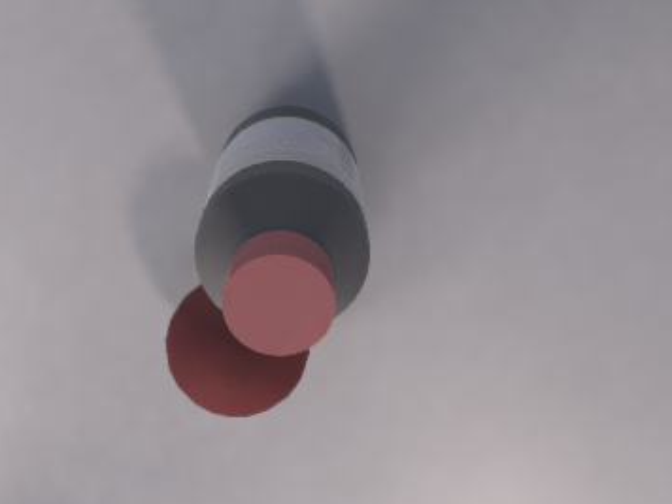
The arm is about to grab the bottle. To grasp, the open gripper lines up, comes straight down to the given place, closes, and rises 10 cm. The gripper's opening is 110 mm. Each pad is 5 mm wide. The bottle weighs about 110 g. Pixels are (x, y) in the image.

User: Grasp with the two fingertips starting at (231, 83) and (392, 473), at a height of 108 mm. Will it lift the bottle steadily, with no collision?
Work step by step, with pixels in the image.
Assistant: Way in: clear.
Between the pads: nothing. They close 5 mm short of it.
Answer: No.
